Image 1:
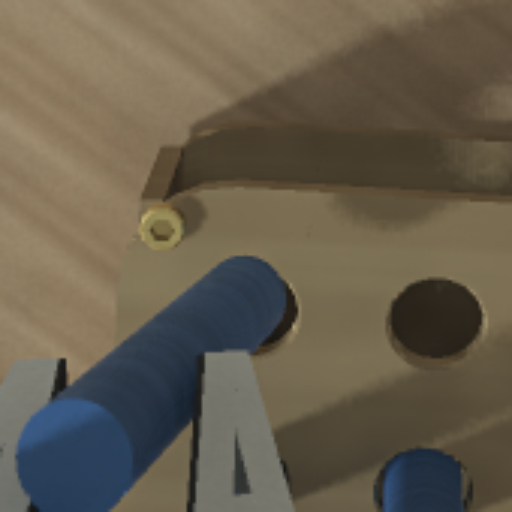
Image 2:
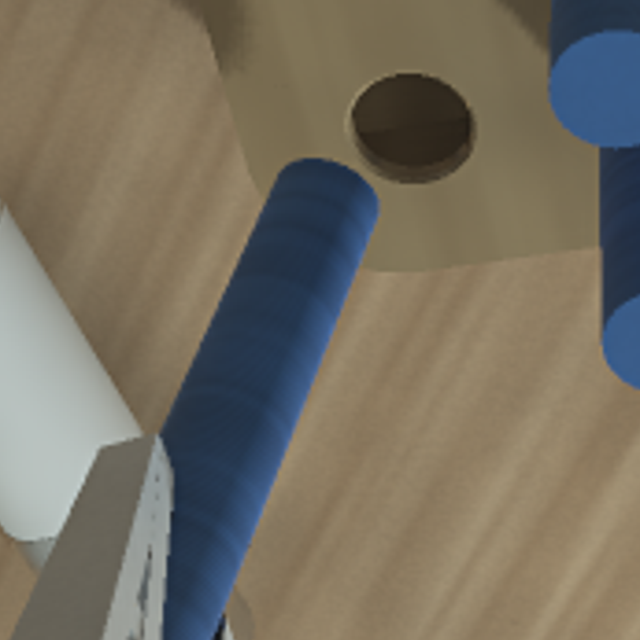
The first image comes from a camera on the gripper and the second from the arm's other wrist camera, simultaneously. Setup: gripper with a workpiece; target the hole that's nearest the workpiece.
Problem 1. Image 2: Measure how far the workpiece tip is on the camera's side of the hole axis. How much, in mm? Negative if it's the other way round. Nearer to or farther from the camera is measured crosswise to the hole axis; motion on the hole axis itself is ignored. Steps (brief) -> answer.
Image 2: tip at (327, 197), hole at (410, 128)
Image 1: tip at (244, 298), hole at (250, 313)
Let g be the gap along the axis, d the offset away from image 2's camera, and s the offset to the right in image 2
s ≈ -6.6 mm
In image 2 it looks 7.3 mm out along the axis: 0.54 g + 0.84 d + 0.03 s = 7.3
In image 1 it looks -1.0 mm across the axis (right is positive): -0.97 d - 0.23 s = -1.0
Solving: g = 9.8 mm, d = 2.6 mm
Answer: -2.6
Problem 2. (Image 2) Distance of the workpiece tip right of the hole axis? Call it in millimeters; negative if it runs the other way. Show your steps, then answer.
Tip at (327, 197), hole at (410, 128)
Gap along the axis ≈ 9.9 mm
Pushed straight in, it lands at (339, 139)
Its miss has a component of 68.7 px left
Scale that way ≈ 10.33 px/mm
Offset = 68.7 / 10.33 = 6.7 mm
Answer: -6.7
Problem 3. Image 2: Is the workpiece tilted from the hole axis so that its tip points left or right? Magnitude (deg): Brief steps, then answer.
Tip at (327, 197)
30 mm back along its center line: (214, 462)
If it were straight, that would be at (282, 414)
The difference has a component of 60.6 px left
At about 12.61 px/mm, that's 60.6 / 12.61 = 4.8 mm
Its rear end leans asin(4.8 / 30) = 9° that way, so its tip points right
Answer: 9° right
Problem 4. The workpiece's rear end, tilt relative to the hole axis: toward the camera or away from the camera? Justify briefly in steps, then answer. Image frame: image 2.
Tip at (327, 197)
30 mm back along its center line: (214, 462)
If it were straight, that would be at (282, 414)
The difference has a component of 68.2 px away from the camera
At about 9.78 px/mm, that's 68.2 / 9.78 = 7.0 mm
Its rear end leans asin(7.0 / 30) = 13° that way, so its tip points toward the camera
Answer: away
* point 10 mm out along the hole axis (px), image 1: (241, 354)
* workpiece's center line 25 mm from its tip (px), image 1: (184, 355)
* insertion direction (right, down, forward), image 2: [0.01, -0.41, 0.91]
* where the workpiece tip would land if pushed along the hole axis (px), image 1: (252, 260)
